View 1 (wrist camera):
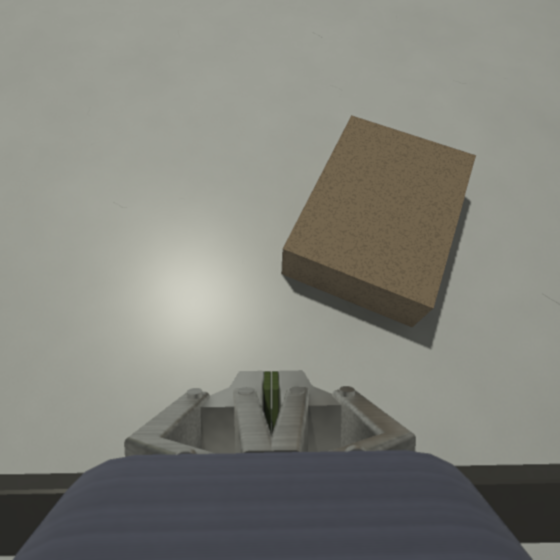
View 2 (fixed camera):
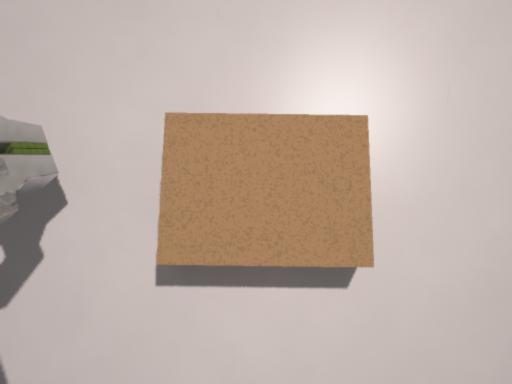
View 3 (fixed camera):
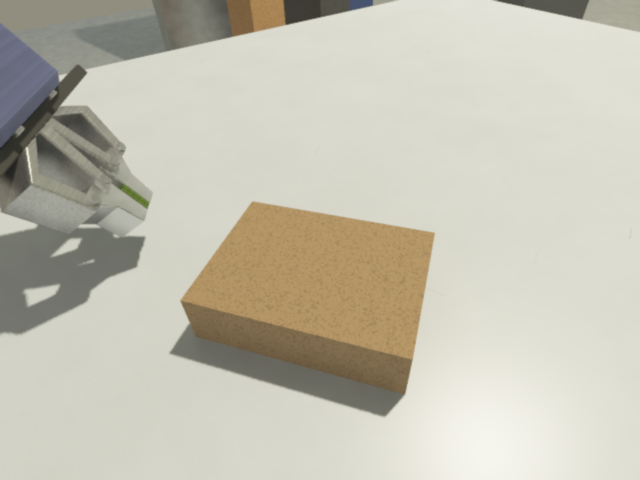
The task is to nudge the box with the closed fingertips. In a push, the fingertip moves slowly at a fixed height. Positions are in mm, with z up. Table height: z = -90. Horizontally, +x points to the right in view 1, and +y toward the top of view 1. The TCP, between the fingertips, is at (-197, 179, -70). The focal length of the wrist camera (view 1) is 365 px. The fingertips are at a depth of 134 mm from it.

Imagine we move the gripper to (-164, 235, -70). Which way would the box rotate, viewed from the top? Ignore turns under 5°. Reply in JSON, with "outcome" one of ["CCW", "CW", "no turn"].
{"outcome": "no turn"}
